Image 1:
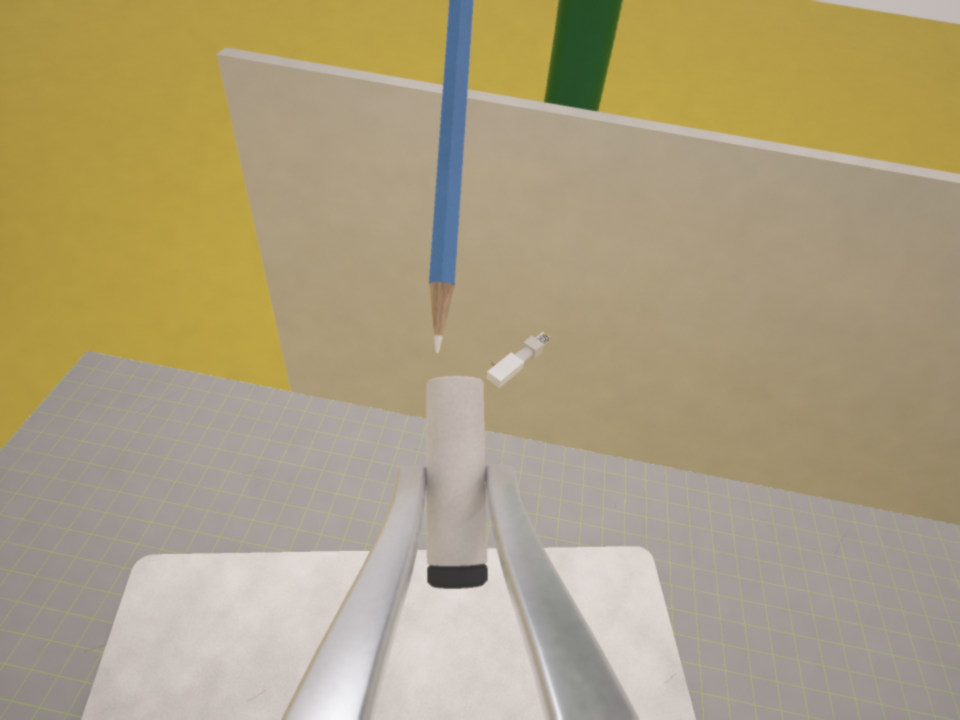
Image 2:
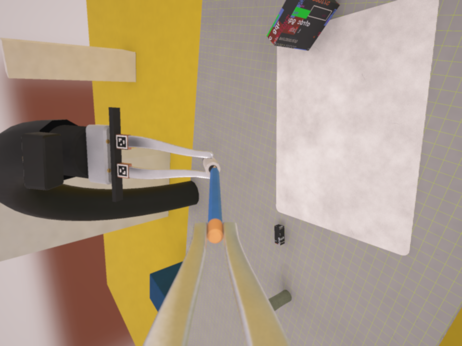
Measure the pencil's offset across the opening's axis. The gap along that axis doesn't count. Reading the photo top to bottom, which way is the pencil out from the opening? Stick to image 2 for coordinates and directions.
Toward the top
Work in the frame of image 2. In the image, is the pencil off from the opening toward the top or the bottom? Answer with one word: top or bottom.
top
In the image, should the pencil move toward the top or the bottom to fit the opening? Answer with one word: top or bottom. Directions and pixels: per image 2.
bottom
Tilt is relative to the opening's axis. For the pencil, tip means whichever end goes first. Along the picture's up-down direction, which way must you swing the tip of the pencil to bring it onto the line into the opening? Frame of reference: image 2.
Downward
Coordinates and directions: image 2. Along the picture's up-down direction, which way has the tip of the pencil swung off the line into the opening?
Upward
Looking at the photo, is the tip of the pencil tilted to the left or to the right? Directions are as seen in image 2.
To the right.
